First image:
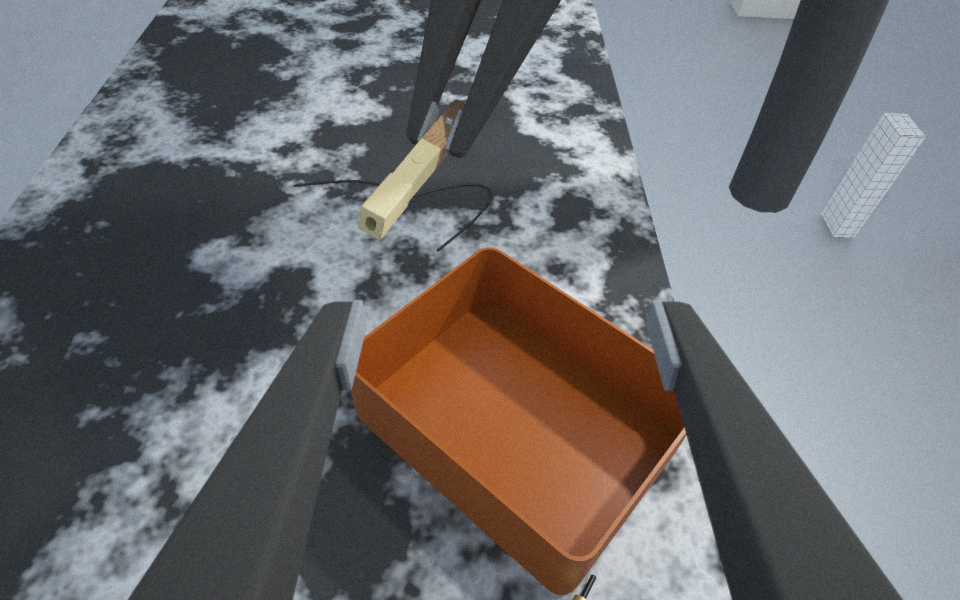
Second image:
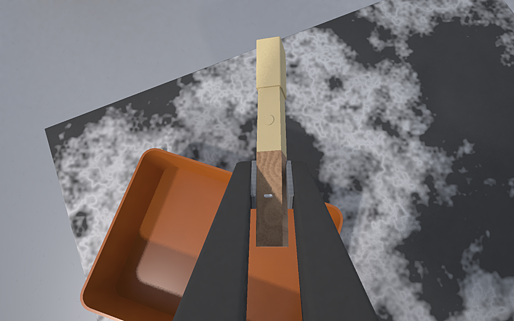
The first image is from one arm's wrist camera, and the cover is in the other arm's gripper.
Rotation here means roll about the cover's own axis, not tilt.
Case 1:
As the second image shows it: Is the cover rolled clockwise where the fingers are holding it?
no

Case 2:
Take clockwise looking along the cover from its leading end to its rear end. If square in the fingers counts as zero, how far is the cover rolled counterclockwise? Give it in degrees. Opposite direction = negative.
-14

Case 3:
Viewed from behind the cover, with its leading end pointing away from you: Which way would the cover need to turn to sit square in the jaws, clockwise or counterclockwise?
clockwise
